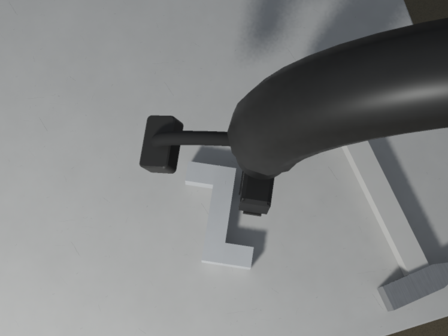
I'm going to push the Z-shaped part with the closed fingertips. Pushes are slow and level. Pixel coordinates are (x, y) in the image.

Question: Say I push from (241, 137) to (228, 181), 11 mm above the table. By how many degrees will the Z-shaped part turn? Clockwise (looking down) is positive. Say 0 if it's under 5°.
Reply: 0
